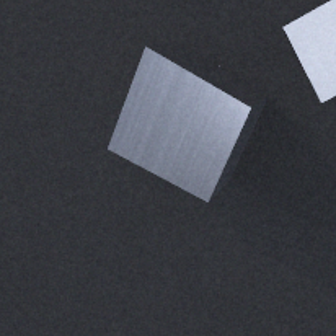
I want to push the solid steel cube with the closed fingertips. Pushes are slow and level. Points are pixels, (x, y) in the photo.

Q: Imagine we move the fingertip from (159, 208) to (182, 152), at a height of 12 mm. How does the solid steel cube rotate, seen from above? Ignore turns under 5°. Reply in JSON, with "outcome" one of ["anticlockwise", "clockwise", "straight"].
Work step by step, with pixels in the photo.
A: In the photo, it goes mostly up.
The center of mass is at (192, 120). Projected to the push's height, it's at (197, 118).
The push's line passes through the center of mass.
Pushing up, through the center of mass, slides it with almost no turn.
Answer: {"outcome": "straight"}
